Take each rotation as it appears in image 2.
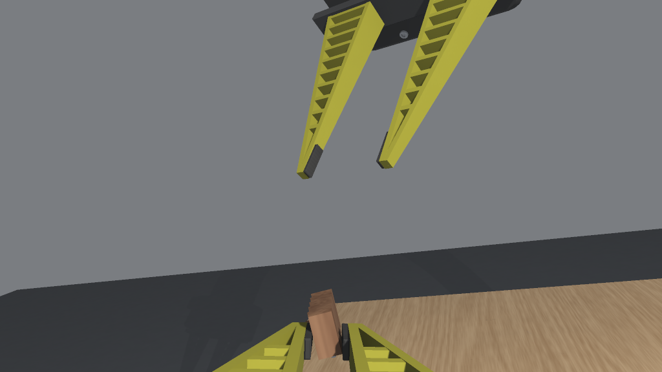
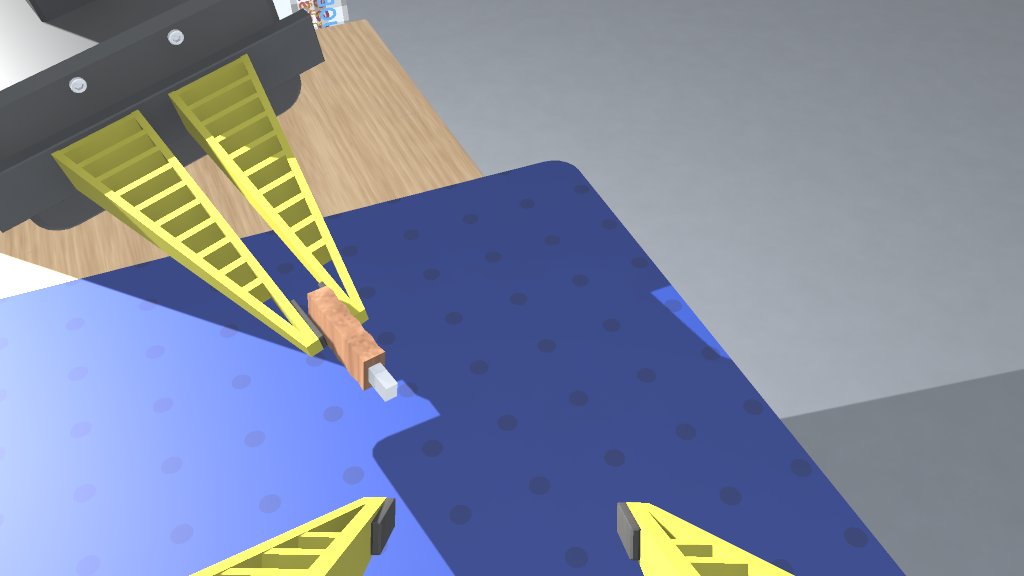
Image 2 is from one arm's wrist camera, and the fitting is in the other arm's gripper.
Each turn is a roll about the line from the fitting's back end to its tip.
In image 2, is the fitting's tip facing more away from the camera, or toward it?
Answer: Toward
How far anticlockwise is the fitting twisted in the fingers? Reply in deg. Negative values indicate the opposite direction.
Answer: -15
